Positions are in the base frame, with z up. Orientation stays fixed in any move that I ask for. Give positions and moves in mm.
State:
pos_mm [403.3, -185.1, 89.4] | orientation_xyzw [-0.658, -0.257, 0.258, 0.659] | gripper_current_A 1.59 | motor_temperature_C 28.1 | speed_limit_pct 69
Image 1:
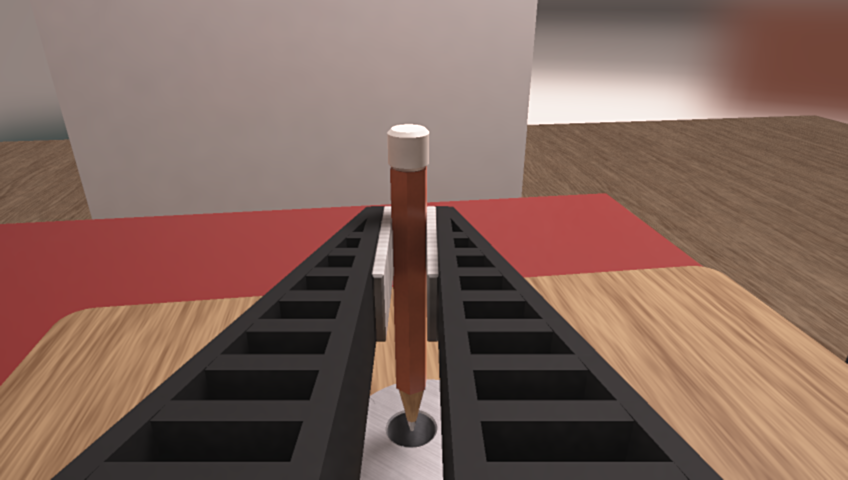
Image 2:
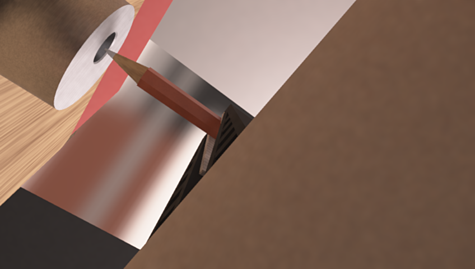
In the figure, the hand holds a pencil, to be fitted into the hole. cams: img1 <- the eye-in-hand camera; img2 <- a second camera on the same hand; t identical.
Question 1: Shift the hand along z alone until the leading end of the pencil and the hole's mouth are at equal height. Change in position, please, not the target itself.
[0.0, 0.0, -0.2]
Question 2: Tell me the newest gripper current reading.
1.59 A
